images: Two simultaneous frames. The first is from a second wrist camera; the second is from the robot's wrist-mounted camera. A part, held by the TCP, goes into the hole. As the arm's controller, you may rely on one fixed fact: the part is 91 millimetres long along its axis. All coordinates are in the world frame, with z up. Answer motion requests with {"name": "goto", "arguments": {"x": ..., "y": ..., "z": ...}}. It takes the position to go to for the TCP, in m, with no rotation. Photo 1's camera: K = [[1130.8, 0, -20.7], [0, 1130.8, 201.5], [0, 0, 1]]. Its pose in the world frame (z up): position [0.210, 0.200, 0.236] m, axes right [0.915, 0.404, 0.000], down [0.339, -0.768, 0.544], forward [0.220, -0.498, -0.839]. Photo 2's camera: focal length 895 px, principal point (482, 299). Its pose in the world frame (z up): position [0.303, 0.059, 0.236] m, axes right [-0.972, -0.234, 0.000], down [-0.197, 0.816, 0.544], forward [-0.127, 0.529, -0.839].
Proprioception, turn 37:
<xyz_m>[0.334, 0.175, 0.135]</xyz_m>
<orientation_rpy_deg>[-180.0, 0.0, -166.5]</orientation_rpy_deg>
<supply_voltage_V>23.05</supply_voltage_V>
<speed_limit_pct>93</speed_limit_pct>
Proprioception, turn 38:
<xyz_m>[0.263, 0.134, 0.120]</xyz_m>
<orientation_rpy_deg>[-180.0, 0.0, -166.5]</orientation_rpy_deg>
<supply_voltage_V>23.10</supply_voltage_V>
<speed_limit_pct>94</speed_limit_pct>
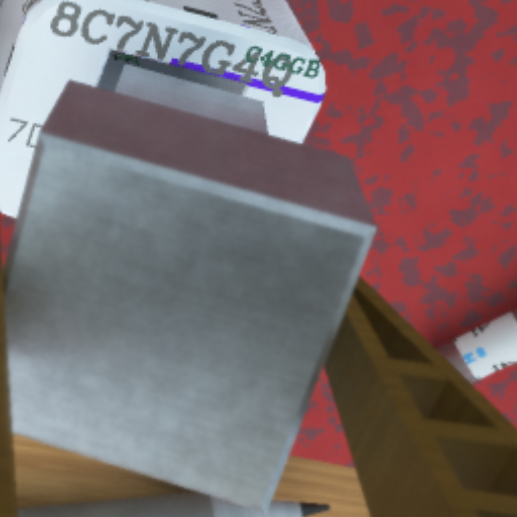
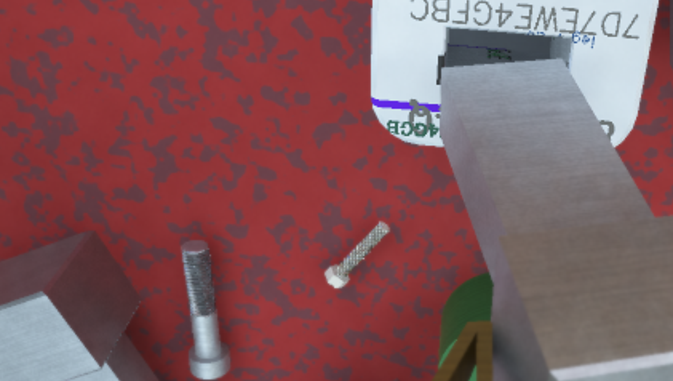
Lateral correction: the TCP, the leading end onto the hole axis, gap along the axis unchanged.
{"name": "goto", "arguments": {"x": 0.262, "y": 0.132, "z": 0.120}}

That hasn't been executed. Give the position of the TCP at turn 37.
[0.334, 0.175, 0.135]

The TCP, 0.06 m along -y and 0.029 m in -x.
{"name": "goto", "arguments": {"x": 0.234, "y": 0.074, "z": 0.120}}
